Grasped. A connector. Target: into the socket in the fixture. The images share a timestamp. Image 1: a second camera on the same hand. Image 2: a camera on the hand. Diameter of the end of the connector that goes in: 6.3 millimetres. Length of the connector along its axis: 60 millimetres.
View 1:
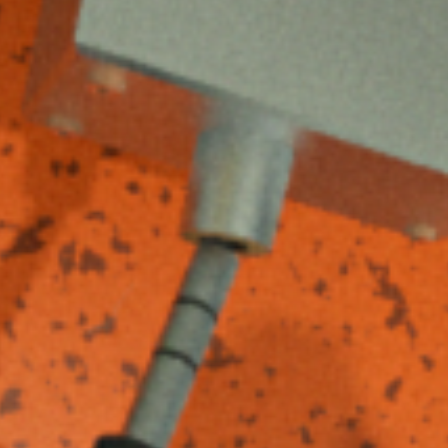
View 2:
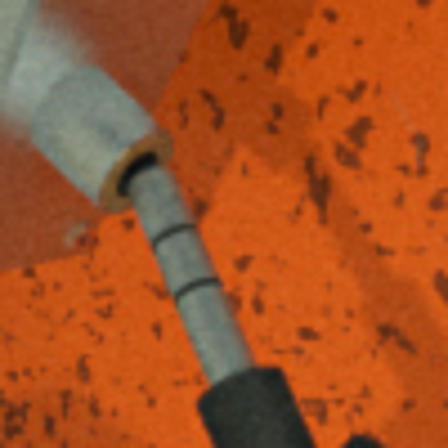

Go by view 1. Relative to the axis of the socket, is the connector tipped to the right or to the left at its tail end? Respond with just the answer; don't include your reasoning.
left

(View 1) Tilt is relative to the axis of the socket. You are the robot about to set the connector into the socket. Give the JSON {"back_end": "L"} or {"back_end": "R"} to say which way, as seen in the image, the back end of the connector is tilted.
{"back_end": "L"}

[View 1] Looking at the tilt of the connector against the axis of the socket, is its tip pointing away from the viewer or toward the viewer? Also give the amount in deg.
away, 20°

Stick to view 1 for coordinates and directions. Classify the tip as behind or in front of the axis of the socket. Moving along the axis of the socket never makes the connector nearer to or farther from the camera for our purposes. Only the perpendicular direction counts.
behind

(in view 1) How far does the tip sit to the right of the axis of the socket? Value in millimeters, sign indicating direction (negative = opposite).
-0.4
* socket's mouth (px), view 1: x=223, y=243
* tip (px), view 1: x=218, y=252
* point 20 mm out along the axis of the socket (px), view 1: x=189, y=398
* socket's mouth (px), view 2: x=137, y=174
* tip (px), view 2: x=148, y=178
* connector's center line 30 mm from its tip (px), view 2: x=239, y=389
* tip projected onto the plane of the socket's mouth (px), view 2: x=143, y=173
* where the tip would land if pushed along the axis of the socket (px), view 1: x=220, y=244

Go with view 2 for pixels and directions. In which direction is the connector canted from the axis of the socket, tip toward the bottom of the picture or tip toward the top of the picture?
up

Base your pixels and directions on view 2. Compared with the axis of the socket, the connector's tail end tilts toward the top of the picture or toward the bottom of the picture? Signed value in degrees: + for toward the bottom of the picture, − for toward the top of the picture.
21
